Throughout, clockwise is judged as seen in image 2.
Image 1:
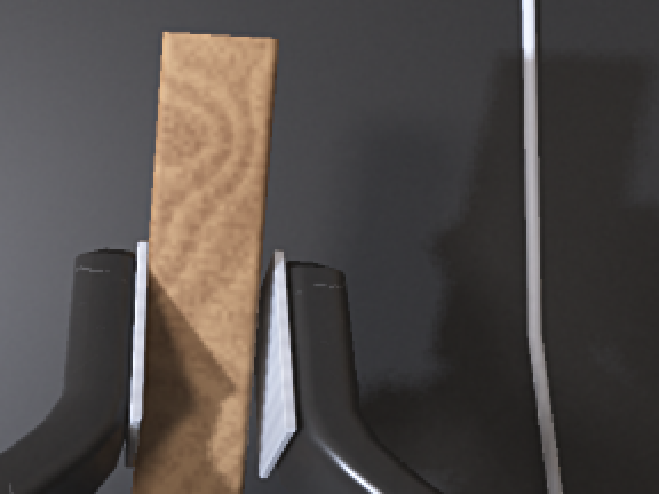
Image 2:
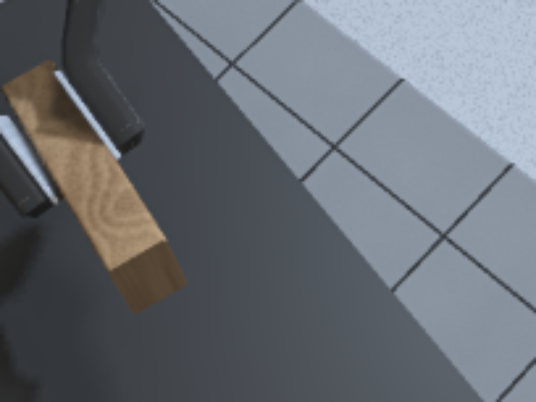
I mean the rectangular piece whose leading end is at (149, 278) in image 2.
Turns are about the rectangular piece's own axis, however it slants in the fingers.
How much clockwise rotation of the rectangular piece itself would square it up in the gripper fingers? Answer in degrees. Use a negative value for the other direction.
-9
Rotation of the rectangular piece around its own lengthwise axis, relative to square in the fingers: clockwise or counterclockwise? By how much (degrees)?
Clockwise, 9°
